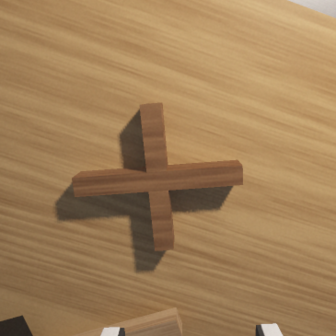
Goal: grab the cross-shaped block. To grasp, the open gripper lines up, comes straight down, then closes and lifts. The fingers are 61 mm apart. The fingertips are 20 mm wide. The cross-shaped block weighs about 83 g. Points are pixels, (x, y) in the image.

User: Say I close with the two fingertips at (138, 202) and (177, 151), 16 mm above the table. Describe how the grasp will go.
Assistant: It's held firmly, and lifts cleanly.
